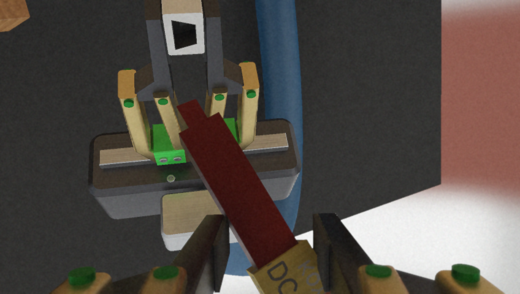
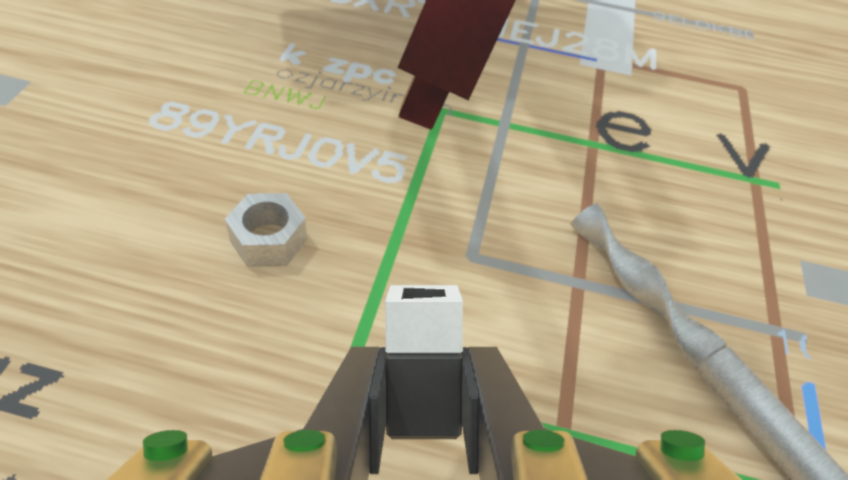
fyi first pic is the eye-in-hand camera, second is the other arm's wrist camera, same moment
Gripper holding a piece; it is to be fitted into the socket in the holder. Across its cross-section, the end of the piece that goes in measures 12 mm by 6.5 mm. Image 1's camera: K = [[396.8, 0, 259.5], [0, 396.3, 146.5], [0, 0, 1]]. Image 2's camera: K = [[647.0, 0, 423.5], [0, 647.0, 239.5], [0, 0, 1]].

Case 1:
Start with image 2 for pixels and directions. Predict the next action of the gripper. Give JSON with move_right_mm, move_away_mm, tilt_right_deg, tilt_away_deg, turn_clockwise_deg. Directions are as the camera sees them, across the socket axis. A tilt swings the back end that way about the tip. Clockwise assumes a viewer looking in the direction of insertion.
{"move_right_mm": 1.5, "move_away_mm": -1.3, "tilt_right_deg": -24, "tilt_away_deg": 17, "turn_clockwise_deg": 3}
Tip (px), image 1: [186, 107]
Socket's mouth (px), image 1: [184, 35]
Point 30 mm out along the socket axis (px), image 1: [191, 106]
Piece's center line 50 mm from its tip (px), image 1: [272, 252]
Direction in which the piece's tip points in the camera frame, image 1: [-0.52, -0.85, 0.12]
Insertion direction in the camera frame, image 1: [-0.16, -0.86, 0.48]
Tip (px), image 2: [415, 118]
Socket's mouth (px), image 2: [423, 292]
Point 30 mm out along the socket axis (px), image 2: [423, 125]
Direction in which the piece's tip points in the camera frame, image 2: [-0.41, 0.85, 0.33]
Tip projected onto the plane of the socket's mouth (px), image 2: [415, 291]
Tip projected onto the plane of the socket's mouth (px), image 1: [180, 32]
